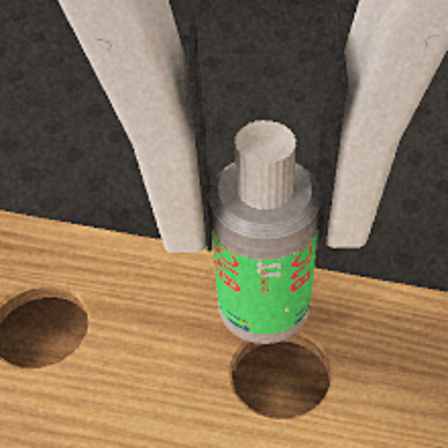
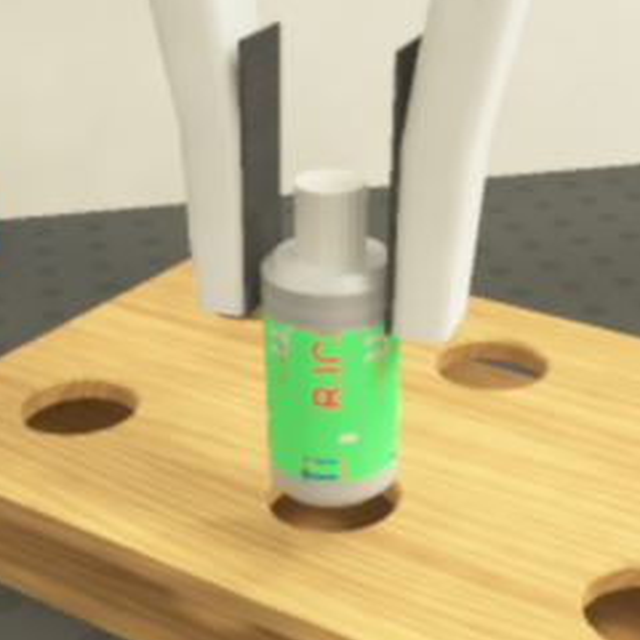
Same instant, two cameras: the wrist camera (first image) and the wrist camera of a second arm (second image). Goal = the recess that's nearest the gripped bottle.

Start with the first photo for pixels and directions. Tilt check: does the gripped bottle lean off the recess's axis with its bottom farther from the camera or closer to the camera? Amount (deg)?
0 deg
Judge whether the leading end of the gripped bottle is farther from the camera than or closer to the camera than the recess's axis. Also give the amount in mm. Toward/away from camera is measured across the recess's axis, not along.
farther, 11.5 mm
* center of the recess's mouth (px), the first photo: (281, 372)
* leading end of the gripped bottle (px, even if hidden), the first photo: (264, 309)
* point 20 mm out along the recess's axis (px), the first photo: (284, 329)
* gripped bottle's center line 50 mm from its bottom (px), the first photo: (265, 158)
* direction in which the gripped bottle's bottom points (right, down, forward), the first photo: [-0.03, 0.51, 0.86]
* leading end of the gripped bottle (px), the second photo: (332, 478)
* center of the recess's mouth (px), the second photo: (331, 493)
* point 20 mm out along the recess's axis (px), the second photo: (331, 400)
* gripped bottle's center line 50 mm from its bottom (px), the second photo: (330, 206)
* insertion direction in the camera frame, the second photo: [0.01, 0.83, 0.56]
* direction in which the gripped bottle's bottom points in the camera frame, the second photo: [0.01, 0.83, 0.56]
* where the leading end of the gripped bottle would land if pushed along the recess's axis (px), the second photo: (332, 529)
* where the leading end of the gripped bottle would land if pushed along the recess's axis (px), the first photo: (264, 334)
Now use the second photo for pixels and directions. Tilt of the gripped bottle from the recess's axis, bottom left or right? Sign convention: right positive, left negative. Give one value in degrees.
0
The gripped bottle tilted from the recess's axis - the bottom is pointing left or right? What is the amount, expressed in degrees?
0 deg
